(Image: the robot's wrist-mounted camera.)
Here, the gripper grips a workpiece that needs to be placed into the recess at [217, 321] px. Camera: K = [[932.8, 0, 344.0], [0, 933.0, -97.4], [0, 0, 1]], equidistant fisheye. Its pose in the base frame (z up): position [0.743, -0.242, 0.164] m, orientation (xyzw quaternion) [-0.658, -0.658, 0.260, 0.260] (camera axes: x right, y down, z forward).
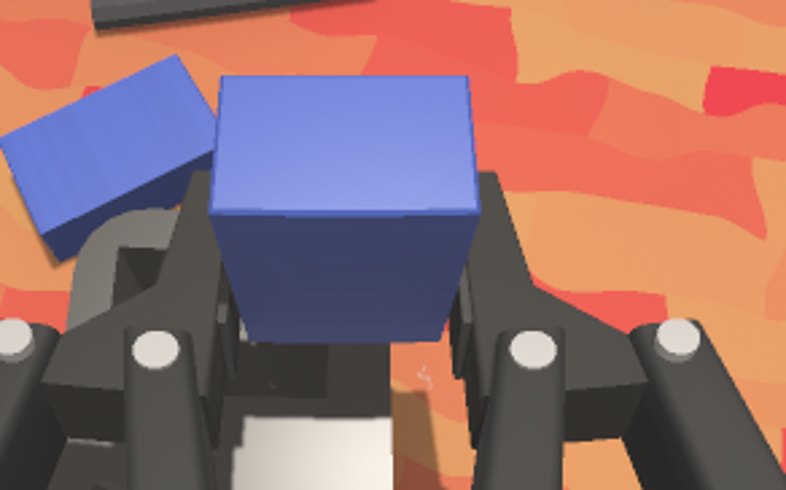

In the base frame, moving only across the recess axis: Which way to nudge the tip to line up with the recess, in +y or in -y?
-y

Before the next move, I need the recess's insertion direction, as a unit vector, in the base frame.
[0.00, 0.00, -1.00]

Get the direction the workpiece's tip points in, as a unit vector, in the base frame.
[0.00, 0.00, -1.00]

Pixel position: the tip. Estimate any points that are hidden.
(344, 290)

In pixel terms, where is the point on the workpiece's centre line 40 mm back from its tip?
(344, 152)

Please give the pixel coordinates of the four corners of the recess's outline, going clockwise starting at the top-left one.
(118, 246), (328, 253), (327, 398), (101, 387)

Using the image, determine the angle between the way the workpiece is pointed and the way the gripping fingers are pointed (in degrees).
72°

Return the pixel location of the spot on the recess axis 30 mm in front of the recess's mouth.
(186, 245)

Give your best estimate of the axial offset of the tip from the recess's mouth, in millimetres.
13.2 mm

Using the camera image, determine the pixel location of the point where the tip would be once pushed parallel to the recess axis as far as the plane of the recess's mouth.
(344, 320)
